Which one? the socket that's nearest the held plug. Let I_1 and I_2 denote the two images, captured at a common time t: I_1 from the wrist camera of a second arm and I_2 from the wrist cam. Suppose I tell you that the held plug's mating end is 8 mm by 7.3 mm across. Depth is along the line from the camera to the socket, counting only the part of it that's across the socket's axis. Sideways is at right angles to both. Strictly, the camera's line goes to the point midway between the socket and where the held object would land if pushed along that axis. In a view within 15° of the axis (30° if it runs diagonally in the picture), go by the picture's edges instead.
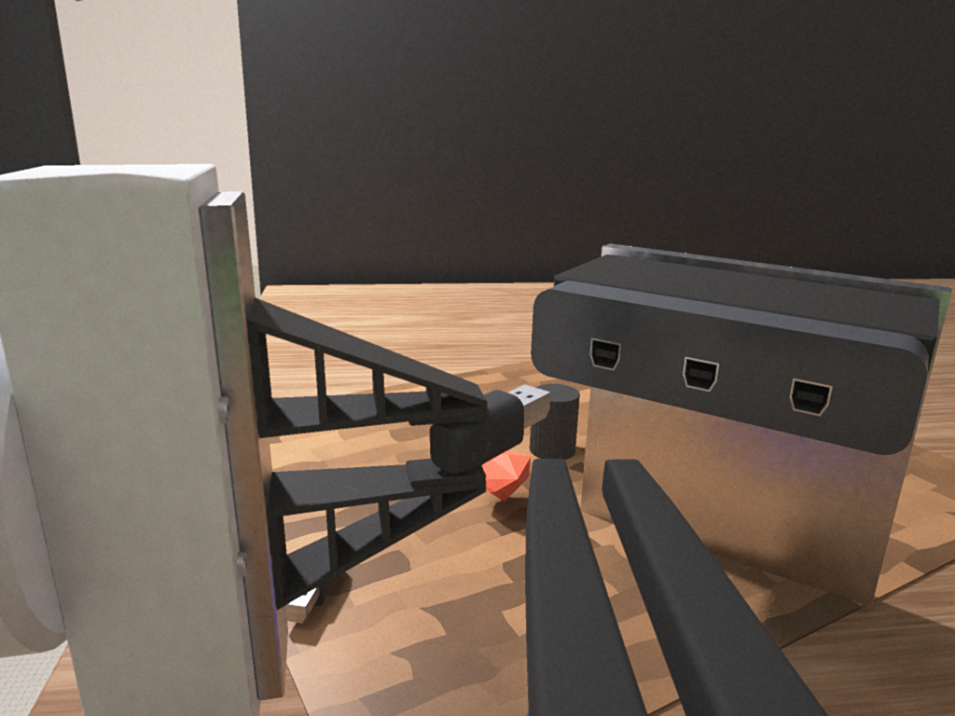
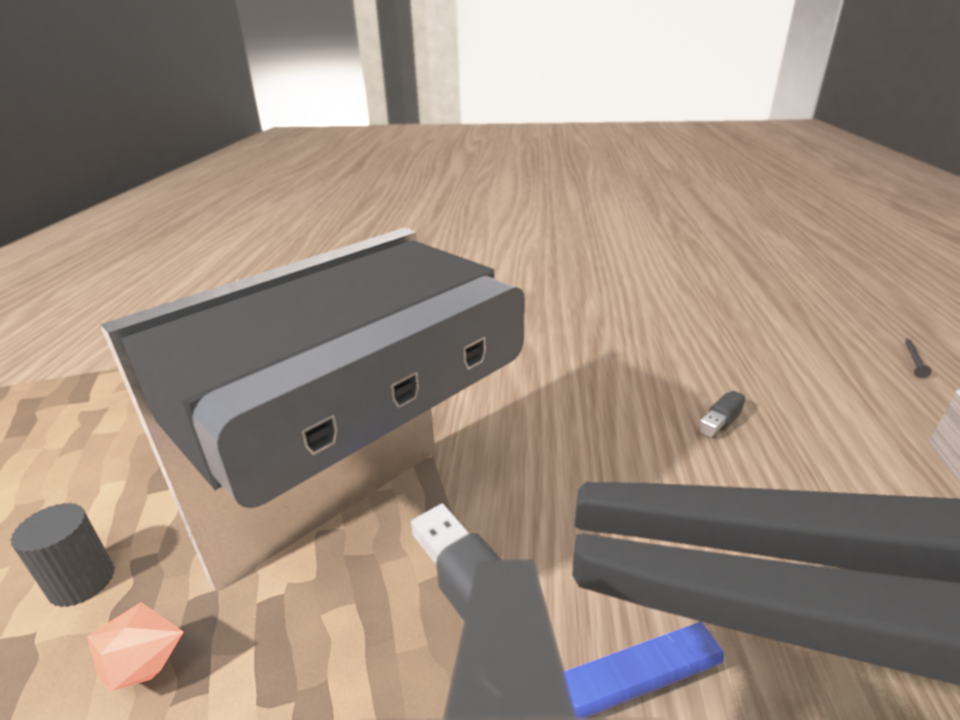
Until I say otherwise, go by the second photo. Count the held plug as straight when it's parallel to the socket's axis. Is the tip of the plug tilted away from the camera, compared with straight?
Yes
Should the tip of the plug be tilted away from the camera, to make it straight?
No
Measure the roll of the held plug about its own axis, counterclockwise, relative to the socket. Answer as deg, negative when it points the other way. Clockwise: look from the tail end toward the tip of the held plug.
1
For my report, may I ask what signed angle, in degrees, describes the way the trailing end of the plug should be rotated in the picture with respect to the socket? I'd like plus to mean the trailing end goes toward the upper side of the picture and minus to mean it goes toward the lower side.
+9°
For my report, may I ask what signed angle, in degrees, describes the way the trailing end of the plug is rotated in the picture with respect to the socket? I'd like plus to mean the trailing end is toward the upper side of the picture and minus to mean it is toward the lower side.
-9°
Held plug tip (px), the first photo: (537, 401)
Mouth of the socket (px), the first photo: (604, 354)
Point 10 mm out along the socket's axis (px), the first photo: (591, 363)
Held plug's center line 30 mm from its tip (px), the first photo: (457, 442)
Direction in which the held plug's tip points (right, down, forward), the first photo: [0.66, -0.27, 0.70]
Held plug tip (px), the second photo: (427, 522)
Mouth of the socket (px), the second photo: (321, 436)
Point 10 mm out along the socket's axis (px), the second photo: (341, 453)
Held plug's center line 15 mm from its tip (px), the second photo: (466, 569)
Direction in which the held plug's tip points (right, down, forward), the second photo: [-0.58, -0.44, 0.68]
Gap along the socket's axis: 43.8 mm
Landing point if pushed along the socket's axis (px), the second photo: (320, 436)
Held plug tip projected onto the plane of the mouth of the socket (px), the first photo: (604, 354)
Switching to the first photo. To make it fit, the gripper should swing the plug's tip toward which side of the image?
Left
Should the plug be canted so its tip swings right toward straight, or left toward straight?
Left
